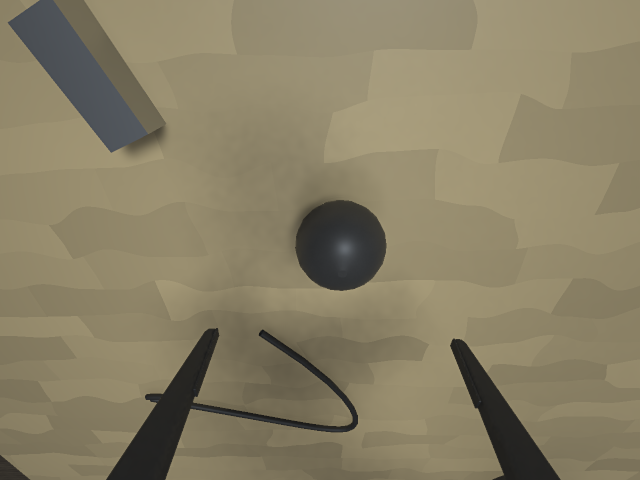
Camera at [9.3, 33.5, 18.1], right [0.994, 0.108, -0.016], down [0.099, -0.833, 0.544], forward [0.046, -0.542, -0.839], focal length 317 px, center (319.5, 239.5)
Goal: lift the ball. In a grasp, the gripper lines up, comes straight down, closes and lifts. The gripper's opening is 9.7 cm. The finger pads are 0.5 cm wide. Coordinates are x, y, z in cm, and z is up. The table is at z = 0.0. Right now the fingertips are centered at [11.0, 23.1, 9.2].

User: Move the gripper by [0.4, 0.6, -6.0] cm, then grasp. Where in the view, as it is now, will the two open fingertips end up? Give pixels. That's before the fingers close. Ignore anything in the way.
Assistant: [254, 240] and [425, 248]

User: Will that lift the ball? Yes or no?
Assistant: Yes

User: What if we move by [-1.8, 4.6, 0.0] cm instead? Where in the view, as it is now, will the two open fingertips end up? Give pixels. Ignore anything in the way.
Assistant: [154, 233] and [443, 247]
